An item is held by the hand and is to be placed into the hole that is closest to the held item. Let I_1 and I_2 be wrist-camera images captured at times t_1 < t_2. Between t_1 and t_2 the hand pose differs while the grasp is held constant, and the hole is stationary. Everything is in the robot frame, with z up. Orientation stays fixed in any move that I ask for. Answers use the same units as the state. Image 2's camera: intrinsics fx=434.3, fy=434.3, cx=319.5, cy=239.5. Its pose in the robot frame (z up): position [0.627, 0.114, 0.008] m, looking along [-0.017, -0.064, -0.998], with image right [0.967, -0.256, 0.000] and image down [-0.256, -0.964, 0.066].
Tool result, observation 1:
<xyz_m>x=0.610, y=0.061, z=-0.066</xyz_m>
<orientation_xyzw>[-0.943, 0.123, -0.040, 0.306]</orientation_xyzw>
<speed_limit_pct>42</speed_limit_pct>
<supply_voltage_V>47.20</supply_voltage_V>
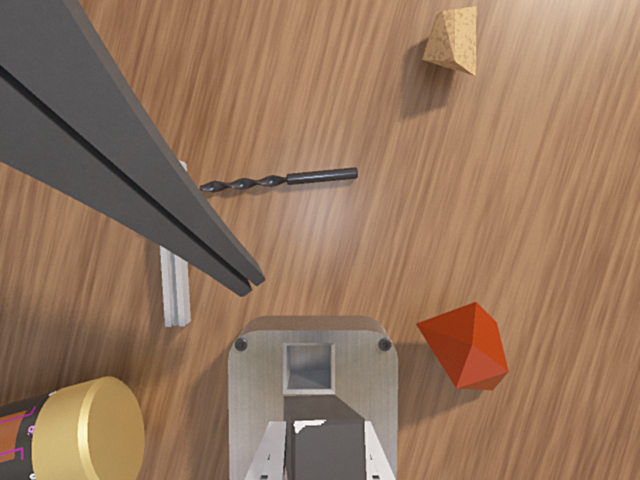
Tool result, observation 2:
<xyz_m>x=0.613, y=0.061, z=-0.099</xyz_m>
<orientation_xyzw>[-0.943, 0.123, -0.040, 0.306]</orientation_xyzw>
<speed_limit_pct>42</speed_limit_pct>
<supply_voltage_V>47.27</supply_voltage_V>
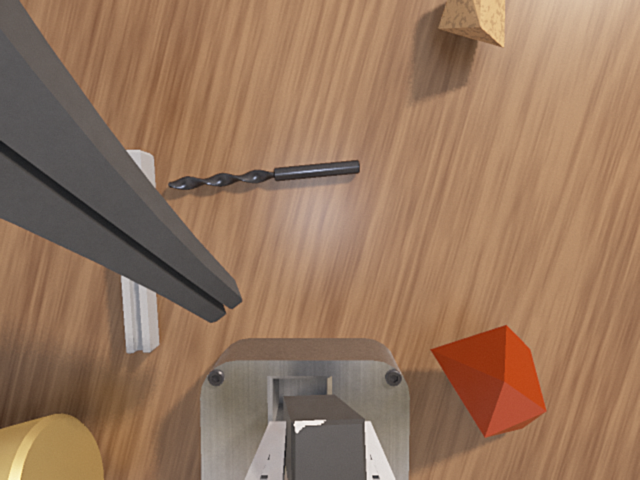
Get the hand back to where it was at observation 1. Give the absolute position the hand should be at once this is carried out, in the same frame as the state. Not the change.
x=0.610, y=0.061, z=-0.066

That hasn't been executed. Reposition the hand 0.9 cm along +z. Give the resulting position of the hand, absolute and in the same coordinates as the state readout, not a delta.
x=0.613, y=0.061, z=-0.090
